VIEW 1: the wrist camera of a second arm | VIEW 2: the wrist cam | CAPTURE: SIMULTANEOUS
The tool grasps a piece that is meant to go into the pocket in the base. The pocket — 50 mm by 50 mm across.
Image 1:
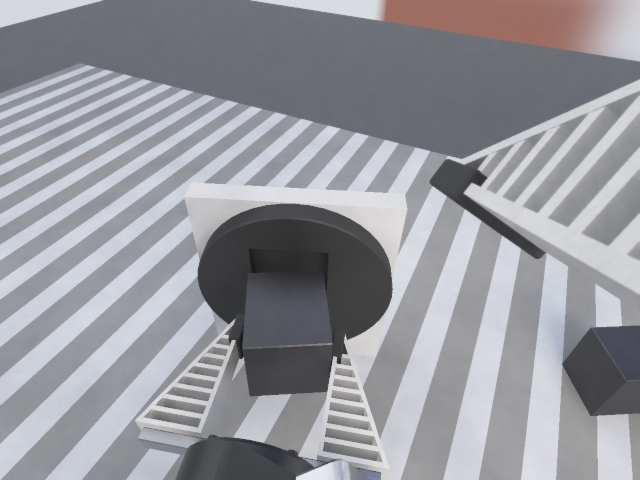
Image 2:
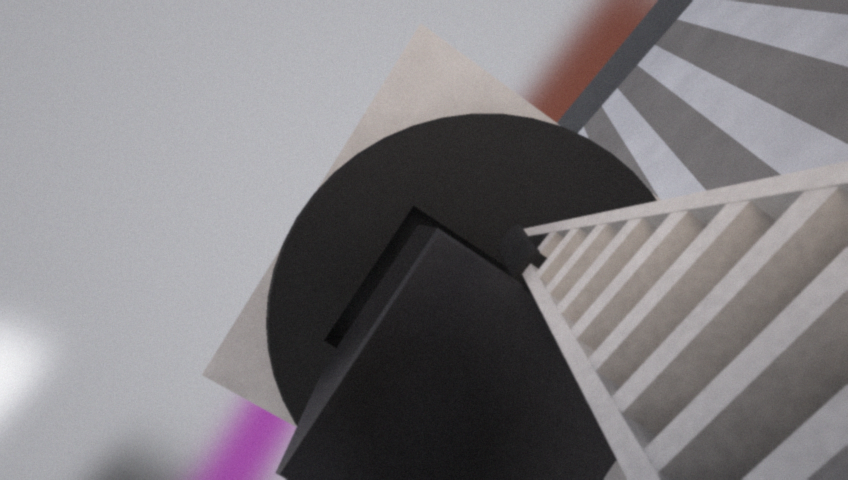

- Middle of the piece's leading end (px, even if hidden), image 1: (286,296)
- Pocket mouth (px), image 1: (289,277)
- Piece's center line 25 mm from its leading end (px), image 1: (287,328)
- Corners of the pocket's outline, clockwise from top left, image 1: (248,248), (328,252), (325,304), (255,299)
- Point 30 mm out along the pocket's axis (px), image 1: (283,314)
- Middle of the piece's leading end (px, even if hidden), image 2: (441,338)
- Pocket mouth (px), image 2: (436,317)
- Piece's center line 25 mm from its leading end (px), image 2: (453,368)
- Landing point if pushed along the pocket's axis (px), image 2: (437,317)
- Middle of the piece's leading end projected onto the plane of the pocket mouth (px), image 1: (289,278)
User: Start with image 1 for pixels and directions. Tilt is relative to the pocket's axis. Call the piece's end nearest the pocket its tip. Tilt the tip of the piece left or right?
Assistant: Right
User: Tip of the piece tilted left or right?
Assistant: Left
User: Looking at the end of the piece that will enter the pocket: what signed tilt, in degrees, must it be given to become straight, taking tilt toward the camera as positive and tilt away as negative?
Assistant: 4°
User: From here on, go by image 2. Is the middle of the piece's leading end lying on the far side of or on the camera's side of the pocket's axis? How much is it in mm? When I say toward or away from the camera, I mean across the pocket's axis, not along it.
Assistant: 0 mm
